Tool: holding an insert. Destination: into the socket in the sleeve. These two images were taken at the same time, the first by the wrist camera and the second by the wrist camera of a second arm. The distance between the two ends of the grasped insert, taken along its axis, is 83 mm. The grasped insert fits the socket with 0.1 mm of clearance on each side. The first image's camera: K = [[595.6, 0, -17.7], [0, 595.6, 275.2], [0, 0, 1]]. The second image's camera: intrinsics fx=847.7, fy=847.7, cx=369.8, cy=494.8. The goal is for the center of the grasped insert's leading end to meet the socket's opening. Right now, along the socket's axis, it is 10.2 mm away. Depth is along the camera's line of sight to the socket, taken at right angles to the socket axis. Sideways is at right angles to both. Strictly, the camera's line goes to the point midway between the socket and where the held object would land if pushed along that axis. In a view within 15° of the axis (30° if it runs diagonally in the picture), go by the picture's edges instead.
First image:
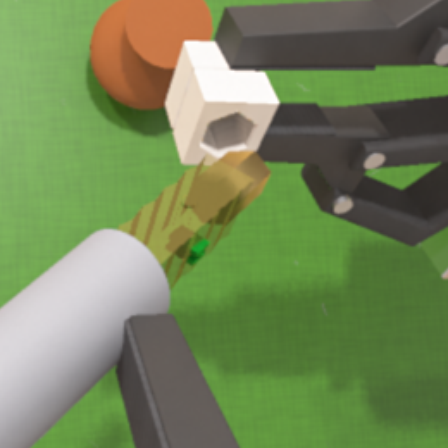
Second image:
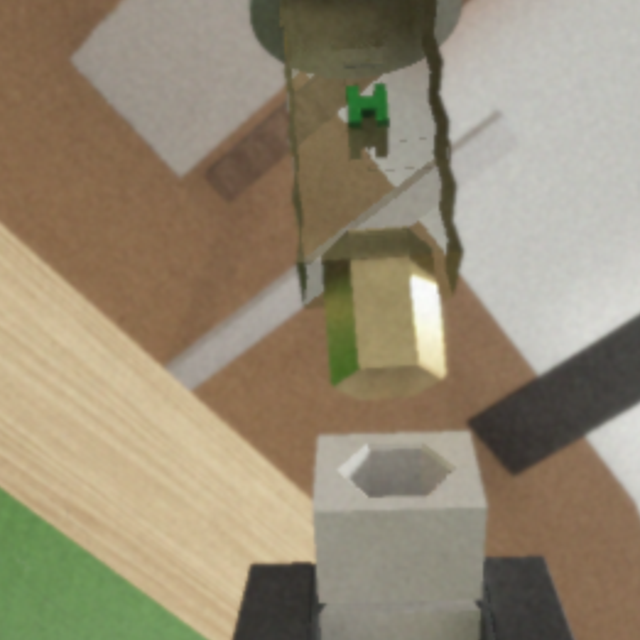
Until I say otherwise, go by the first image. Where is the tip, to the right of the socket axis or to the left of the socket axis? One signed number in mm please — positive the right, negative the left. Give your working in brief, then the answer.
Tip at [246, 170], socket at [228, 135]
Gap along the axis ≈ 10.2 mm
Pushed straight in, it lands at [234, 138]
Its miss has a component of 4.8 px to the right
Scale that way ≈ 5.26 px/mm
Offset = 4.8 / 5.26 = 0.9 mm
=> +0.9
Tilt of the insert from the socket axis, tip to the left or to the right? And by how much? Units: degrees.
38° right
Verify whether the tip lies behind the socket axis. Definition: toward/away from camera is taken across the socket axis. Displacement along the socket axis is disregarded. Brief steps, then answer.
The first image: tip at [246, 170], socket at [228, 135]
The second image: tip at [388, 383], socket at [396, 468]
Let g be the gap along the axis, d the offset away from the first image's camera, and s the offset to the right in the first image
s ≈ 0.9 mm
In the first image it looks 7.9 mm out along the axis: 0.66 g + 0.75 d = 7.9
In the second image it looks 7.9 mm out along the axis: 0.86 g - 0.3 d - 0.42 s = 7.9
Solving: g = 10.2 mm, d = 1.6 mm
=> Yes
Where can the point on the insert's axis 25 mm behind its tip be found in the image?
[172, 236]
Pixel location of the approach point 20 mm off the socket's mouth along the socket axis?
[252, 201]
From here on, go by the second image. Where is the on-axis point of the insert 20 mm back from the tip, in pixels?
[371, 187]
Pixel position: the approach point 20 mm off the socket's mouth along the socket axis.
[395, 273]
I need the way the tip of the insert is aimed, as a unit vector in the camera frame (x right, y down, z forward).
[0.08, 0.98, -0.20]
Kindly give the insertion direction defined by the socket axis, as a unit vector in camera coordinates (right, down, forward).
[0.02, 0.84, 0.54]
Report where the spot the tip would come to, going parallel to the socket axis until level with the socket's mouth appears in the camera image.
[389, 477]
